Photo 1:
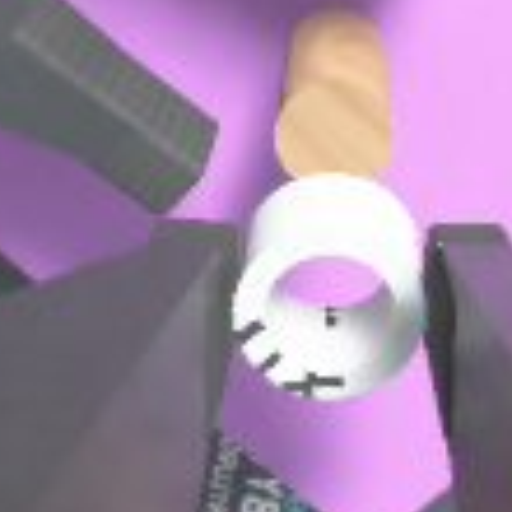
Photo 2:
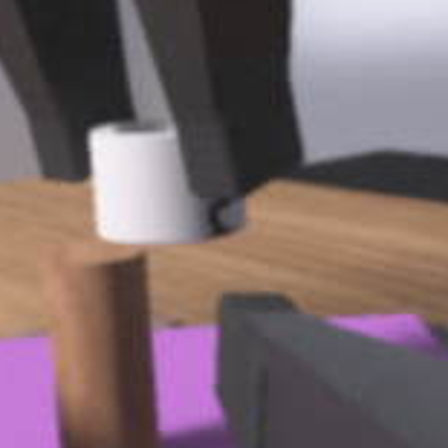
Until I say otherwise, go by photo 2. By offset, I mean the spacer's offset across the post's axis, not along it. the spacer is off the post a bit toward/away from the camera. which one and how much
away, 10 mm
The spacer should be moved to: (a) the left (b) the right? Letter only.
a
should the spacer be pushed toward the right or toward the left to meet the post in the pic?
toward the left
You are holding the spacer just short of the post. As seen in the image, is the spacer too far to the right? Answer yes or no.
Yes
